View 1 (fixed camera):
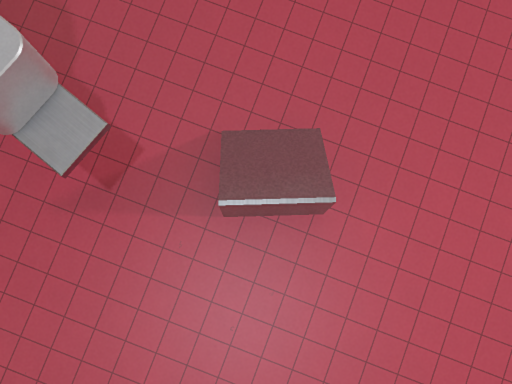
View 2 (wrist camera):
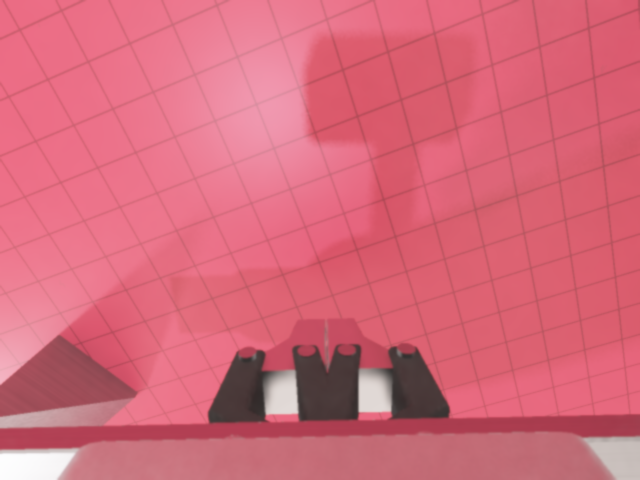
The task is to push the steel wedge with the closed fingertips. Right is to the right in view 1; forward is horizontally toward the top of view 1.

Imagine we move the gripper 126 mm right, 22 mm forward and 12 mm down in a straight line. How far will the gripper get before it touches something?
All the way
